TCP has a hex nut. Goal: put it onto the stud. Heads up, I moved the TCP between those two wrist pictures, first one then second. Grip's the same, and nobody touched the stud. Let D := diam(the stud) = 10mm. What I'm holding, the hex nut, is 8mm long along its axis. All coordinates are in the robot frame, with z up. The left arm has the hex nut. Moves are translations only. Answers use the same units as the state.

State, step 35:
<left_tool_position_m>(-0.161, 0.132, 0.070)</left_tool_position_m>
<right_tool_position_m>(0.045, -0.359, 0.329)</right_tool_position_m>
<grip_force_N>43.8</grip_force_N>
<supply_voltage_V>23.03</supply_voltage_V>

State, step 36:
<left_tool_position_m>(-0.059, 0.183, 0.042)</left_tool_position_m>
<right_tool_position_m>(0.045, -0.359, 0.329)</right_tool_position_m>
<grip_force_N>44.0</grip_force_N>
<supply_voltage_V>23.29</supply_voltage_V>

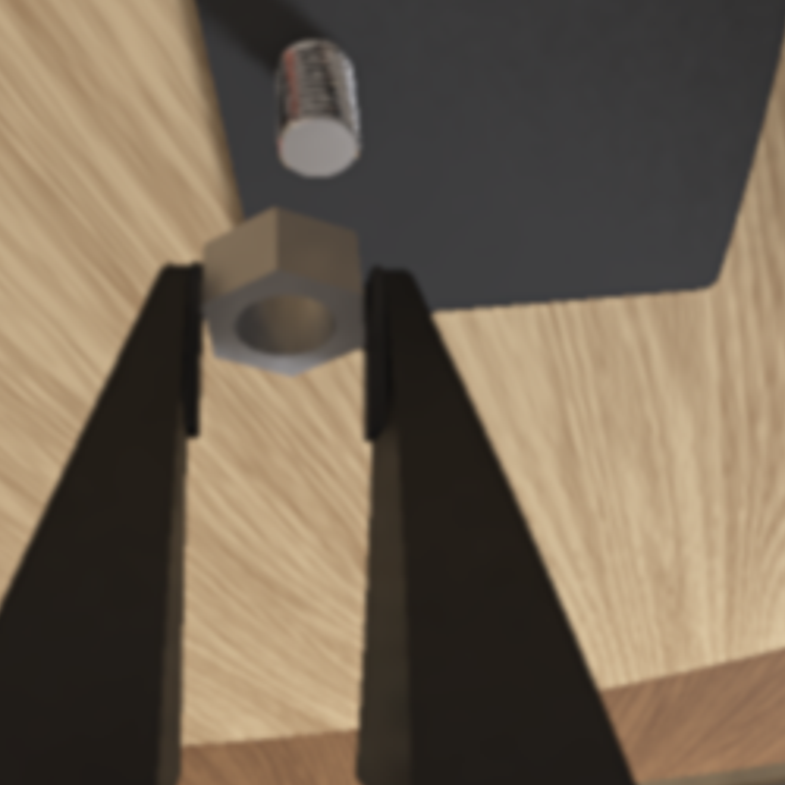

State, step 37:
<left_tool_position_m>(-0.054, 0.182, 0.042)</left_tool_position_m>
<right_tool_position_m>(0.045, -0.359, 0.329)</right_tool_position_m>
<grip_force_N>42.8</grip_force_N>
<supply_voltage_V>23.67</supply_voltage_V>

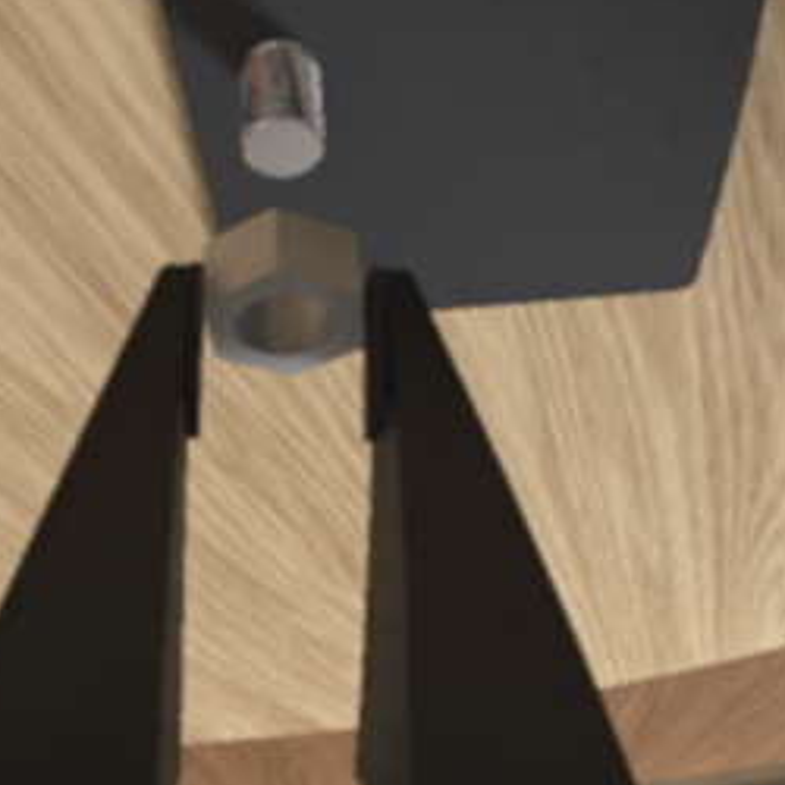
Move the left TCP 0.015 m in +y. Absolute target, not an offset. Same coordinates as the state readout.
(-0.054, 0.197, 0.042)
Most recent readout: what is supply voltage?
23.67 V
